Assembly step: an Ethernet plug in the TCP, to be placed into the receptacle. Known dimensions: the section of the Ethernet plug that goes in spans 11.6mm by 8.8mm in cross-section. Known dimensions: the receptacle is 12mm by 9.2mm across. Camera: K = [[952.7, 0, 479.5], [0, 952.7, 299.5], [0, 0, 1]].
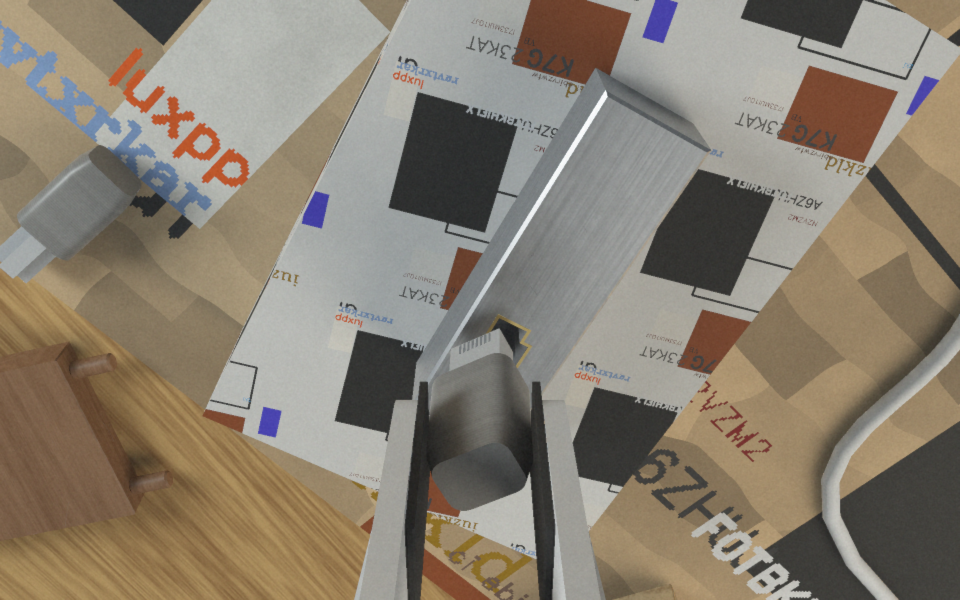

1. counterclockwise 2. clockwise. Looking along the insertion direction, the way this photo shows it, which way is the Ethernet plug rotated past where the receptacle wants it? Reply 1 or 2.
2

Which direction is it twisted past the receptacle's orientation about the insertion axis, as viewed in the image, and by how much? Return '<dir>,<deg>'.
clockwise,34

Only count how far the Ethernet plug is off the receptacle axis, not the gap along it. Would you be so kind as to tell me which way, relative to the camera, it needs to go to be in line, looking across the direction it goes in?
Away from the camera

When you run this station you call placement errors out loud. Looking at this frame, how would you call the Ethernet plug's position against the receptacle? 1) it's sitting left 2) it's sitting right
1

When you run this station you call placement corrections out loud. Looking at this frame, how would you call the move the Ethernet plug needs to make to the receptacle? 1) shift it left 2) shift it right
2

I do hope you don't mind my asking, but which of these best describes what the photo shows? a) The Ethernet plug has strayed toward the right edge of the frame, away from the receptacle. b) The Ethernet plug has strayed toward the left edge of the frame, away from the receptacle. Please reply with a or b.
b
